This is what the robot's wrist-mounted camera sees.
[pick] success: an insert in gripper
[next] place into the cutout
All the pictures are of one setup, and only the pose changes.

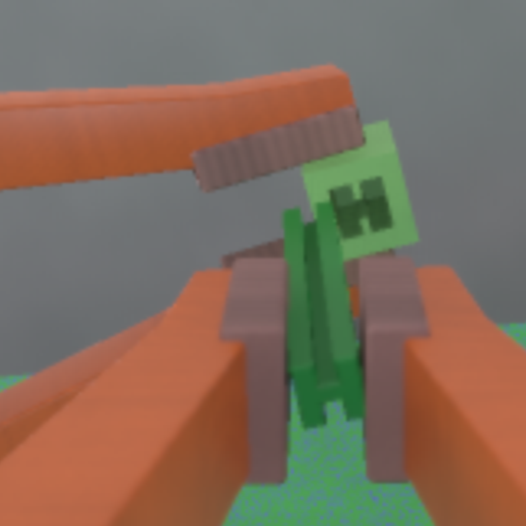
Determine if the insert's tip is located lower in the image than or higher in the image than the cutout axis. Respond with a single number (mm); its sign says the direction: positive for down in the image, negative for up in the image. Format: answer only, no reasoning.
+1.5
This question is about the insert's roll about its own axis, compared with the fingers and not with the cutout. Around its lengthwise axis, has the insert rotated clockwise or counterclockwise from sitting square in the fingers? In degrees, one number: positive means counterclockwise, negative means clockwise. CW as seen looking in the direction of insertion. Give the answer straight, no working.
+11
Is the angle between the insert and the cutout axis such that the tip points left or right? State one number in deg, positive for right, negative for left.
-1
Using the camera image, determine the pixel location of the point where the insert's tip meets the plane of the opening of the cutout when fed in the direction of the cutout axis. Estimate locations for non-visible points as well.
(311, 218)
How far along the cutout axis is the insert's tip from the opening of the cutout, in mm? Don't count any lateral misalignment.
Unclear from nearly end-on: about 0 to 16 mm. A look from the side would help.

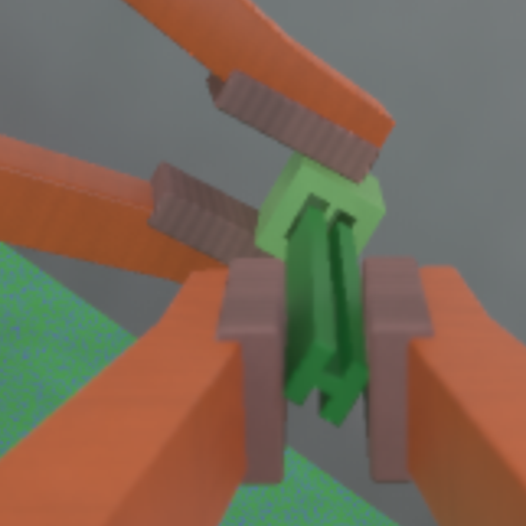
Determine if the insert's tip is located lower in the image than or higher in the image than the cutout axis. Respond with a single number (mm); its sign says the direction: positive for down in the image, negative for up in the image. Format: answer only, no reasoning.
-0.2
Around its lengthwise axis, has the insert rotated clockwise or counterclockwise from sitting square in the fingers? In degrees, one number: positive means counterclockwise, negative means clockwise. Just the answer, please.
-31
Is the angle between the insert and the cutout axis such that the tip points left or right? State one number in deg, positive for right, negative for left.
0
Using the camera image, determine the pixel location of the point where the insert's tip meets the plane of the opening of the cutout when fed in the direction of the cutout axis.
(318, 227)
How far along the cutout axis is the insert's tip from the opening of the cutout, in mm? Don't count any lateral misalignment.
Unclear from nearly end-on: about 0 to 17 mm. A look from the side would help.

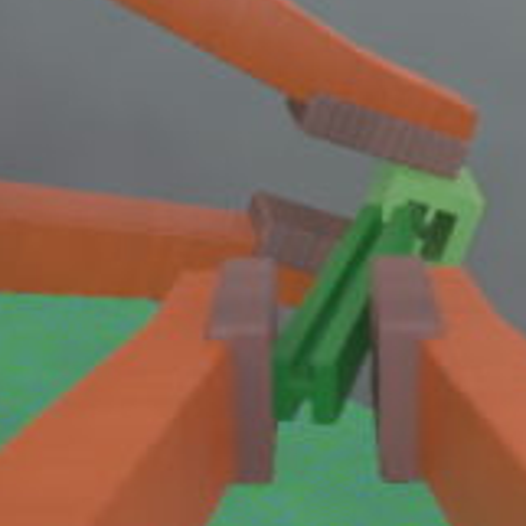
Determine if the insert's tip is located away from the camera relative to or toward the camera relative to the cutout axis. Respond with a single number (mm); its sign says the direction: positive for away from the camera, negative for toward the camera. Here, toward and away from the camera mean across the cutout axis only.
-4.0
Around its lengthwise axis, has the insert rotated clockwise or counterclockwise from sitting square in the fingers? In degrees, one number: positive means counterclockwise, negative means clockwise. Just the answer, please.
0
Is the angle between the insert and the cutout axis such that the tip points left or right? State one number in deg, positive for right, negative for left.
+11
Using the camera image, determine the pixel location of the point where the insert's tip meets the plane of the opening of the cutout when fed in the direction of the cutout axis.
(386, 214)
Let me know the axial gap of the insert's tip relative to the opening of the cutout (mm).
8.1 mm

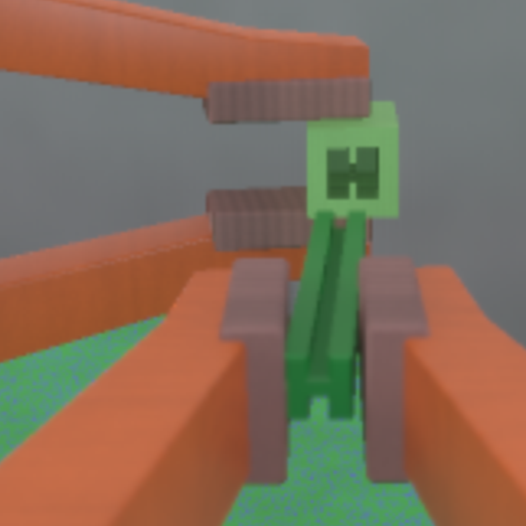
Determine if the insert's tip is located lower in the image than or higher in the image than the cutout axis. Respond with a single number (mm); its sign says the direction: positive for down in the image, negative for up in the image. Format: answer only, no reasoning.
+4.9
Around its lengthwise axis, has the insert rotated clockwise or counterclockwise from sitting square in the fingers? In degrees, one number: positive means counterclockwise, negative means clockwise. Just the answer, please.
0
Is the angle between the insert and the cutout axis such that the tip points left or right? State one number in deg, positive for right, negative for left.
+2
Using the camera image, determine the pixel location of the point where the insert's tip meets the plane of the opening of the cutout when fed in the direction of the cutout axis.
(341, 203)
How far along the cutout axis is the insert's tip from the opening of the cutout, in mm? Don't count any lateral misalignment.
Unclear from nearly end-on: about 6 to 29 mm. A look from the side would help.

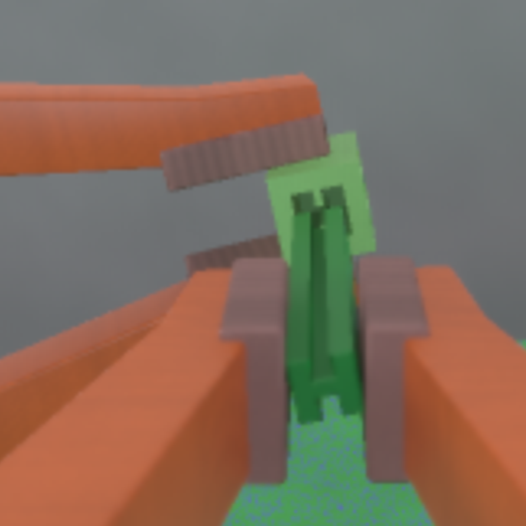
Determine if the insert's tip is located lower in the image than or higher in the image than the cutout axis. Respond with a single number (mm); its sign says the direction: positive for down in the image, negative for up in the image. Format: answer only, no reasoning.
0.0
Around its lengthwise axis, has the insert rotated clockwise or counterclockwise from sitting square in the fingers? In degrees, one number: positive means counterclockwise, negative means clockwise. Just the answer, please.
+11
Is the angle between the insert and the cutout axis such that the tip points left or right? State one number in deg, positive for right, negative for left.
0
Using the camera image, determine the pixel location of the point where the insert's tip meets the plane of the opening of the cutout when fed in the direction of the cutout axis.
(321, 215)
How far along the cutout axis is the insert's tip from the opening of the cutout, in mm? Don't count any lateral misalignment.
Unclear from nearly end-on: about 0 to 22 mm. A look from the side would help.

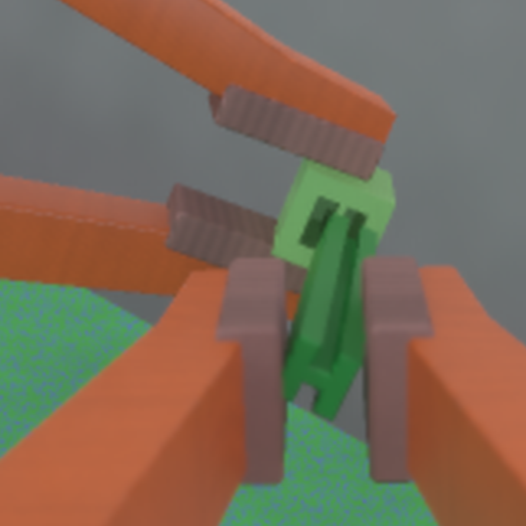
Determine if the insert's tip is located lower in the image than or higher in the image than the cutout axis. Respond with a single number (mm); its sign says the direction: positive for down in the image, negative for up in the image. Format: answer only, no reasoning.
+0.2
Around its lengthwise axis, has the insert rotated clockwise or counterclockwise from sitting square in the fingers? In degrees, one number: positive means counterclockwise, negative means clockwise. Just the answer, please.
-26
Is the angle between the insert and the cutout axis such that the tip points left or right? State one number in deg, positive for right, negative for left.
+3
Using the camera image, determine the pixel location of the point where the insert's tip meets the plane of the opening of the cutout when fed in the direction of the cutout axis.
(345, 231)
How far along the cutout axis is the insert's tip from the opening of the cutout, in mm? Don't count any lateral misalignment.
Unclear from nearly end-on: about 0 to 18 mm. A look from the side would help.

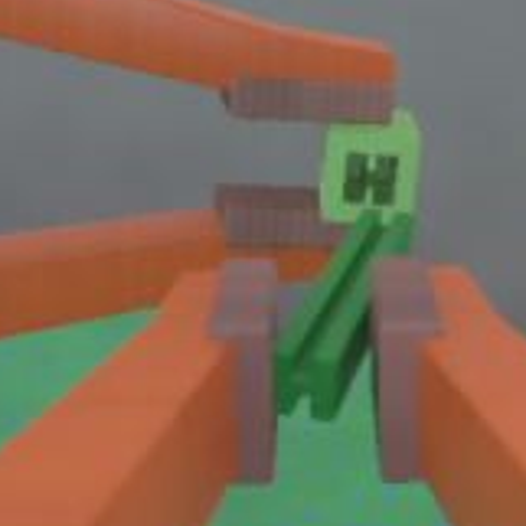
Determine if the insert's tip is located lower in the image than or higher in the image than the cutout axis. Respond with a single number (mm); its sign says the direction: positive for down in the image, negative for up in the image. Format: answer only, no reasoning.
+4.1
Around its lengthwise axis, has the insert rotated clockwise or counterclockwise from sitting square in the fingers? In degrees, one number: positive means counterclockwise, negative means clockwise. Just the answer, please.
-5
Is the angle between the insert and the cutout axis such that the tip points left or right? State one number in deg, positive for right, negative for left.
+11
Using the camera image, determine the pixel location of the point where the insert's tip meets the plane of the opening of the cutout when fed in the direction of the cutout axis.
(381, 204)
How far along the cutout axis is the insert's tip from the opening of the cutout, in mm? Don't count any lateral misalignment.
Unclear from nearly end-on: about 6 to 29 mm. A look from the side would help.

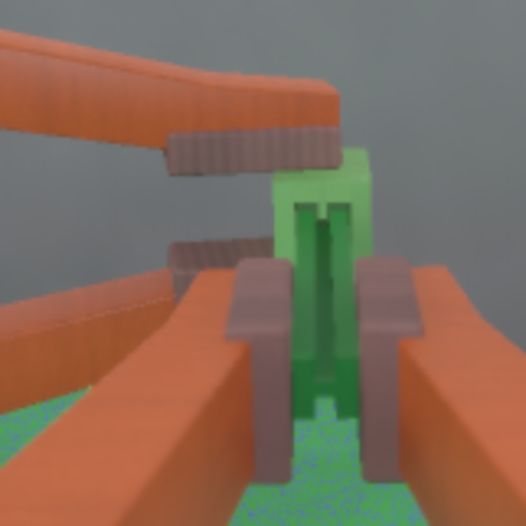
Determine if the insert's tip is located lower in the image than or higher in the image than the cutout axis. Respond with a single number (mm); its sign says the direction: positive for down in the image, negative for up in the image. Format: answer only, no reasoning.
0.0
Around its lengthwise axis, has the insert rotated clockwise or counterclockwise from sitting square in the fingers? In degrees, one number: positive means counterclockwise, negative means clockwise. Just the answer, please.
0
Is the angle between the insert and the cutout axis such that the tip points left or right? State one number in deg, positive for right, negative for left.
0
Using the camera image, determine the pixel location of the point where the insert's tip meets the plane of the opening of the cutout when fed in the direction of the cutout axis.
(322, 229)
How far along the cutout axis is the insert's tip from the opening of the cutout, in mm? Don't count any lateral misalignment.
Unclear from nearly end-on: about 0 to 13 mm. A look from the side would help.
